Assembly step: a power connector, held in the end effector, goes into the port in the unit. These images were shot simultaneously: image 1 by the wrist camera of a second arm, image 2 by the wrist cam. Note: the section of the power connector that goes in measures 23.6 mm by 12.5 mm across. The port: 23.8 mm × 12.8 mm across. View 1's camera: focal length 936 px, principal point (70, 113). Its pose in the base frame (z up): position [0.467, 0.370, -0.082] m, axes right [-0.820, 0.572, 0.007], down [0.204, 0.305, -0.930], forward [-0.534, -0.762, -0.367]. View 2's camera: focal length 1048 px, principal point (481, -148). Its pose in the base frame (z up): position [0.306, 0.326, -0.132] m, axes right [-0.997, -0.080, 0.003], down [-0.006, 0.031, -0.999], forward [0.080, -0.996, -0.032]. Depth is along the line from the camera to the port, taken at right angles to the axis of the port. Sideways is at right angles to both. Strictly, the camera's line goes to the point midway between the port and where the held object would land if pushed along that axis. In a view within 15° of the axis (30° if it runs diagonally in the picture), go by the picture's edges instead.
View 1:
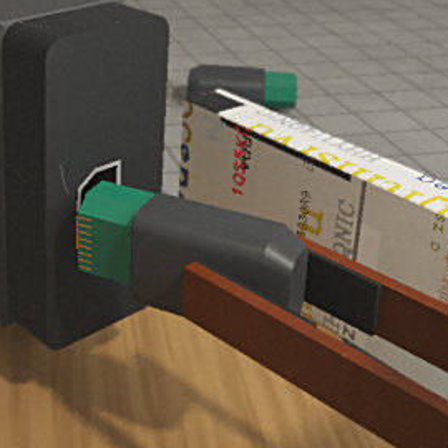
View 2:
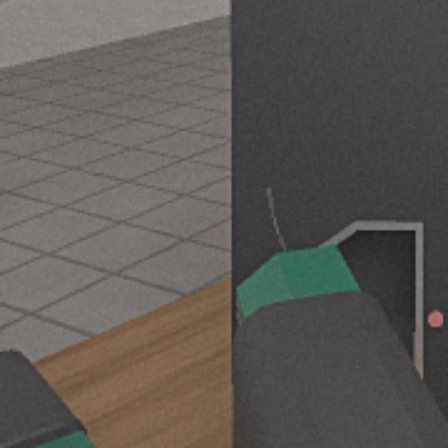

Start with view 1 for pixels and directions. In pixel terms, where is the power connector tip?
(89, 230)

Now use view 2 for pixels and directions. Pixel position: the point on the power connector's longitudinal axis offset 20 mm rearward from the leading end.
(318, 428)

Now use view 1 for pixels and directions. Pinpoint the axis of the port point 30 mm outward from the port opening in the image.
(178, 255)

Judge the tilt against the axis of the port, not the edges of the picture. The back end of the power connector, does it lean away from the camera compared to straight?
Yes

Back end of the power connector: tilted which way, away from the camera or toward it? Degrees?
Away from the camera, 15°

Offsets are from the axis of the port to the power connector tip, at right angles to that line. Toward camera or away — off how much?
7.2 mm toward the camera.

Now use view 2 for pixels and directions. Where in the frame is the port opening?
(367, 318)

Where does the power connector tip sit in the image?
(288, 343)

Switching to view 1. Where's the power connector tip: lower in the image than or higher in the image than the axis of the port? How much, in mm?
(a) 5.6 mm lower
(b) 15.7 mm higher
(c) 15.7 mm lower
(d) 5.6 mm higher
a

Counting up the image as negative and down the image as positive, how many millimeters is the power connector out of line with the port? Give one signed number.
+5.6 mm

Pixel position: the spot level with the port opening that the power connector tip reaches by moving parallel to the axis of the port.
(72, 220)

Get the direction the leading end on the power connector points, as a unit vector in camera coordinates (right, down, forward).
[-0.86, -0.18, 0.48]

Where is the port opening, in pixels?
(98, 211)

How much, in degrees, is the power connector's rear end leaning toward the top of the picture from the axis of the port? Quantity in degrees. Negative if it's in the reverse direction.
13

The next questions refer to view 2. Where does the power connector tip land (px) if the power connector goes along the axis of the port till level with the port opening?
(298, 316)

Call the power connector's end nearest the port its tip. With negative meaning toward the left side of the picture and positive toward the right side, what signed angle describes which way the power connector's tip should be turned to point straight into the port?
+19°
